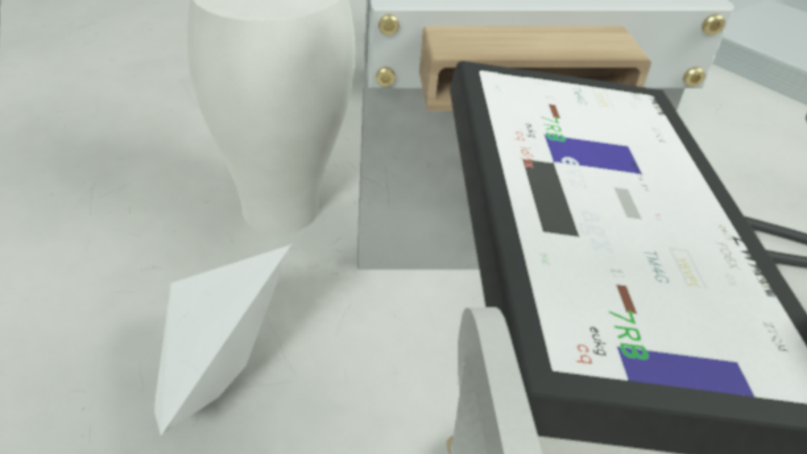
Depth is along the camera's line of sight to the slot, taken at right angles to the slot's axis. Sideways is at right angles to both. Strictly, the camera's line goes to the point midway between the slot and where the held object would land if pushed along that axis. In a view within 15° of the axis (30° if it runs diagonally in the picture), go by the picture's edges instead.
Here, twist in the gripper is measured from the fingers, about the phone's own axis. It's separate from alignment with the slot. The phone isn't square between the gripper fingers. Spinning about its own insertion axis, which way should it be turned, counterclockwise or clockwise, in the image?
counterclockwise
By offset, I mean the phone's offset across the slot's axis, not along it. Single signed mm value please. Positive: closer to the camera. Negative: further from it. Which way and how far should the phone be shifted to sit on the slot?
-6.0
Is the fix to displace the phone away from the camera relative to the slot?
Yes
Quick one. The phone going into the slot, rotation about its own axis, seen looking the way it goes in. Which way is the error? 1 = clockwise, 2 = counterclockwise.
1
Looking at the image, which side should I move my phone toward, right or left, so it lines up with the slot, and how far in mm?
Left, 4.1 mm
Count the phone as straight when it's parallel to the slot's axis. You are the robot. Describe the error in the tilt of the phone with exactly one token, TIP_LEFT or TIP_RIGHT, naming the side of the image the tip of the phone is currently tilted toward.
TIP_RIGHT
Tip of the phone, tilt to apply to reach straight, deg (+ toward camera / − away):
1.7°
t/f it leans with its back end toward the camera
true
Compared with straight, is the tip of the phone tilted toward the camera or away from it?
The tip is tilted 1.7° away from the camera.
